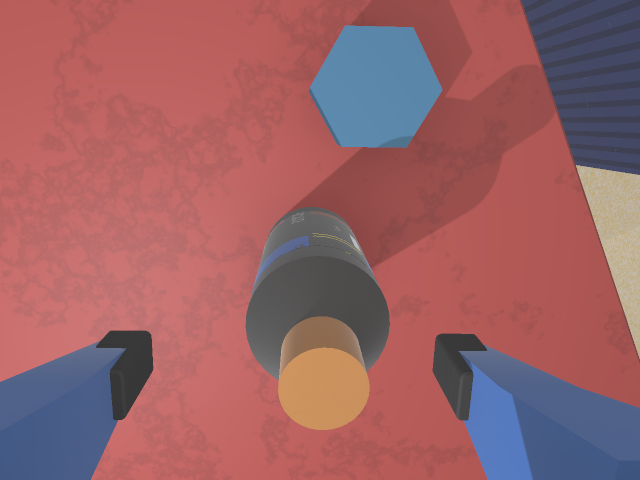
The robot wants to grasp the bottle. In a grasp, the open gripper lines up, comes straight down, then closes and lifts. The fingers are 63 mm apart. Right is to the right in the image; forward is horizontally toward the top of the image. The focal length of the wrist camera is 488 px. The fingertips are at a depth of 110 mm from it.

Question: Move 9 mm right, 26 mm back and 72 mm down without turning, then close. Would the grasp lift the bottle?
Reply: Yes.

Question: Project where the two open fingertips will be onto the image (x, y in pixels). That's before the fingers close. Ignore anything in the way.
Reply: [238, 327] and [402, 328]

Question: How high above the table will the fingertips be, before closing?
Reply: 122 mm

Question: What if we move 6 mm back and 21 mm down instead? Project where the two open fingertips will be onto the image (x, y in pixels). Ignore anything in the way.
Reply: [177, 336] and [412, 338]

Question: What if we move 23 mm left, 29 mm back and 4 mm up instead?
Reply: [56, 479] and [333, 478]

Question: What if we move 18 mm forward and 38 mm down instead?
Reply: [186, 235] and [402, 239]

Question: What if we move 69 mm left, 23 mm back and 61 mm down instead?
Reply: [9, 337] and [192, 338]

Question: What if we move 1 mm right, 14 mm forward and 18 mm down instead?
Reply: [172, 269] and [420, 273]

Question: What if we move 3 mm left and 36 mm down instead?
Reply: [176, 296] and [390, 299]
